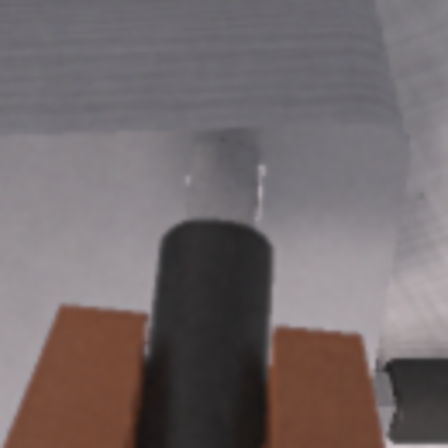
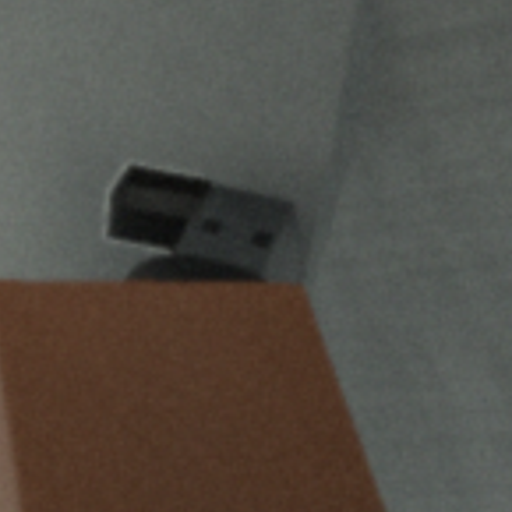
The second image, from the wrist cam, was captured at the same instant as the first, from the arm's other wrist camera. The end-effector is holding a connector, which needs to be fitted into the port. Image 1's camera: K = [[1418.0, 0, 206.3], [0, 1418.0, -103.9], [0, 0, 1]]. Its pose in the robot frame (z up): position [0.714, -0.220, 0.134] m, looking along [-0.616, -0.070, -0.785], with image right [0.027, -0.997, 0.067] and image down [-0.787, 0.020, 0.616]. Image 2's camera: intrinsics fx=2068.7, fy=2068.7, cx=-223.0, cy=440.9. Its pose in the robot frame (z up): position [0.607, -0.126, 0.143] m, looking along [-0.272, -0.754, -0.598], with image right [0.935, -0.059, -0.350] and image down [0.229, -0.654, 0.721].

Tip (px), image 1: [224, 162]
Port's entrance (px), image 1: [224, 193]
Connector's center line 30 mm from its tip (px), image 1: [202, 411]
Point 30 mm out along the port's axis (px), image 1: [248, 433]
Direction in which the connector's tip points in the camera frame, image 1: [0.08, -0.65, 0.76]
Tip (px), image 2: [247, 232]
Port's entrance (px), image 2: [165, 210]
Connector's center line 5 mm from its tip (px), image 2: [230, 269]
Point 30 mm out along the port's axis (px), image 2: [57, 508]
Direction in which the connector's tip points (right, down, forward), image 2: [0.40, -0.61, 0.69]
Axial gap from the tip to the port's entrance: 1 mm
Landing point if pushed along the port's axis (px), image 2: [249, 225]
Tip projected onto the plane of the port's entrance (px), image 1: [224, 157]
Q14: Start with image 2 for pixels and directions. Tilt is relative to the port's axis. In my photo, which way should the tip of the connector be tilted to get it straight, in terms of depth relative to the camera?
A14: Toward the camera
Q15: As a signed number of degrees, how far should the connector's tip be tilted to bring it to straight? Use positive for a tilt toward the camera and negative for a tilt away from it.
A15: +8°
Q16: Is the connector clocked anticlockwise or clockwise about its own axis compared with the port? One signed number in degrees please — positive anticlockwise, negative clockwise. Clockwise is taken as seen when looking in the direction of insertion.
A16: -1
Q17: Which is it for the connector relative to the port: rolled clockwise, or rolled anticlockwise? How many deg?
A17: Clockwise, 1°
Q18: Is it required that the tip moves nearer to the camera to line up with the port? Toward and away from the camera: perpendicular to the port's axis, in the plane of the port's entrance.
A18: No
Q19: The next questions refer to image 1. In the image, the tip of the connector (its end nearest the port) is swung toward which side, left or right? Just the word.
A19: right
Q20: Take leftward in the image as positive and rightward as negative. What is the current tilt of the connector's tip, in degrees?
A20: -9°
